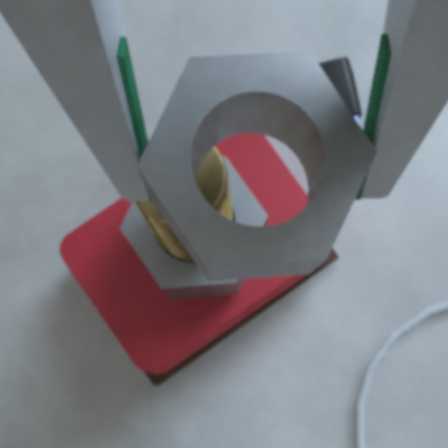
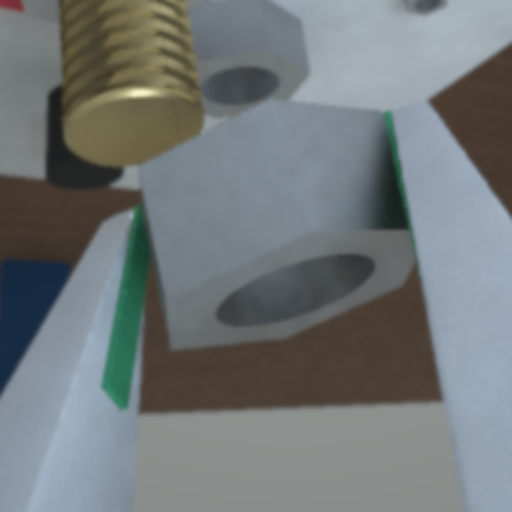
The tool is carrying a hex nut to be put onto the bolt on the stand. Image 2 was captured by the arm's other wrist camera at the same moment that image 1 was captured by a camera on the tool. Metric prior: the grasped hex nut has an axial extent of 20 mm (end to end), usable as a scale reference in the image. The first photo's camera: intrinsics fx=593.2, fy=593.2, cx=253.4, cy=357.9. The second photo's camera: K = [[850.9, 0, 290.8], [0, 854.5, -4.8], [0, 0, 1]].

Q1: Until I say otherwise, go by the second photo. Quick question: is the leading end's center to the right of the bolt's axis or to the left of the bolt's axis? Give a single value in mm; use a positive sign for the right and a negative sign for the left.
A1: 19
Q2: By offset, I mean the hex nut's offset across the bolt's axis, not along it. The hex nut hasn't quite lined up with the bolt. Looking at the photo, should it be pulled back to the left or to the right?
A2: It should be pulled back to the left.
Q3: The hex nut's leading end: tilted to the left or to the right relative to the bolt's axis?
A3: left
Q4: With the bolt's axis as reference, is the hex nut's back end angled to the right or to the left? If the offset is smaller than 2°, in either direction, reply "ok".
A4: right
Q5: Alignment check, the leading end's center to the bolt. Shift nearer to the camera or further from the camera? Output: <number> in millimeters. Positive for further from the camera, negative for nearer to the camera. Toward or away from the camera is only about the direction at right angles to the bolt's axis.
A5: 0
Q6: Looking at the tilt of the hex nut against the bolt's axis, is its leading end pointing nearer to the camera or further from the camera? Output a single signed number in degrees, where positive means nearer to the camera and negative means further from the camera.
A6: 2
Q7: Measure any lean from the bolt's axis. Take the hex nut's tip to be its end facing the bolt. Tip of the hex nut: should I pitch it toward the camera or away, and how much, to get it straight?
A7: Away, 2°
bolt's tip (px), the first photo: [177, 176]
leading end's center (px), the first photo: [251, 189]
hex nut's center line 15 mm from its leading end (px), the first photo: [256, 168]
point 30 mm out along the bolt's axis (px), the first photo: [155, 116]
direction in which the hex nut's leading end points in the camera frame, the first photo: [-0.07, -0.01, 1.00]
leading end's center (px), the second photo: [260, 169]
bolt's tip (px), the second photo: [135, 133]
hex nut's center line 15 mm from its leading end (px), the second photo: [286, 257]
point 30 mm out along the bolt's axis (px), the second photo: [153, 311]
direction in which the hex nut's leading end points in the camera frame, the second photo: [-0.29, -0.77, 0.58]
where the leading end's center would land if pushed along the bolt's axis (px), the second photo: [249, 114]
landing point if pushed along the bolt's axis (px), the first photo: [252, 205]
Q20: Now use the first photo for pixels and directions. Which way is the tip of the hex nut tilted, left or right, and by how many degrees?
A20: Left, 3 degrees
